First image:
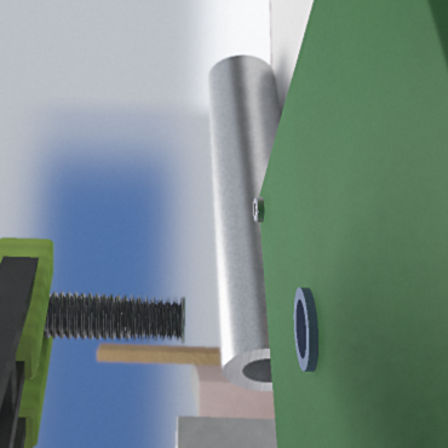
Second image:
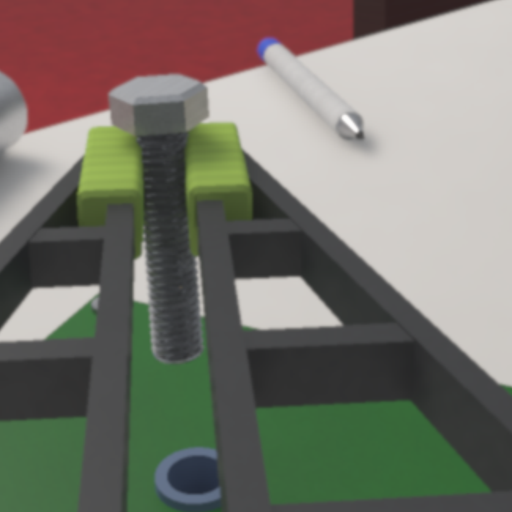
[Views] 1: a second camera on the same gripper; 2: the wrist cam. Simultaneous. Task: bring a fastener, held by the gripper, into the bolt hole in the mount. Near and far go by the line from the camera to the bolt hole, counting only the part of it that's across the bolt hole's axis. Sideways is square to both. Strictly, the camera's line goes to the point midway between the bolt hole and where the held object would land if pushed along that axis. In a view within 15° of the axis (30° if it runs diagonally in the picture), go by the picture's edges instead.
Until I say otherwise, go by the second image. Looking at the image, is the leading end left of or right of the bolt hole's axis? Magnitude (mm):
Left, 1 mm

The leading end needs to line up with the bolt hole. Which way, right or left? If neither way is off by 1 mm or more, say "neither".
Right

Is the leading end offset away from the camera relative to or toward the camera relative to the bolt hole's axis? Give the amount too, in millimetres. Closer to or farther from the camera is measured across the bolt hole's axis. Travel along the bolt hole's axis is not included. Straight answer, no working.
Away, 2 mm

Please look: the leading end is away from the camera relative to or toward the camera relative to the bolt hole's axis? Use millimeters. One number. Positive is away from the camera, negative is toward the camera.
+2

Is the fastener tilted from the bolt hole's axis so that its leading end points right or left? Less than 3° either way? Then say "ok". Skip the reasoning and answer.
ok

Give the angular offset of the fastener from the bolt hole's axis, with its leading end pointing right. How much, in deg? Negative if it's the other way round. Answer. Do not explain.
+1

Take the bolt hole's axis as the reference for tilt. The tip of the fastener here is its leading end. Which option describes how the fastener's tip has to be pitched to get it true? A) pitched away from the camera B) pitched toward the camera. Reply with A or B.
A

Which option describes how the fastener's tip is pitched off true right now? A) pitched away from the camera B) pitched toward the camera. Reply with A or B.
B
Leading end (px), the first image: [185, 320]
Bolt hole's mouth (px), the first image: [301, 328]
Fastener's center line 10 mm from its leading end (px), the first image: [110, 316]
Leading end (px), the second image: [178, 352]
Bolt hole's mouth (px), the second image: [196, 474]
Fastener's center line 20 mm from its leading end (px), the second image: [165, 188]
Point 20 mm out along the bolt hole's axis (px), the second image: [189, 321]
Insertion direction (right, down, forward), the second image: [0.03, 0.97, 0.25]
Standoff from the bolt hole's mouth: 15 mm
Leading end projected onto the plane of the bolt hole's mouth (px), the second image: [183, 462]
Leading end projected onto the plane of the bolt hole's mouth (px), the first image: [297, 323]

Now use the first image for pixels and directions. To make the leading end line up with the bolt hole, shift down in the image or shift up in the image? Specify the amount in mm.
Down, 1 mm
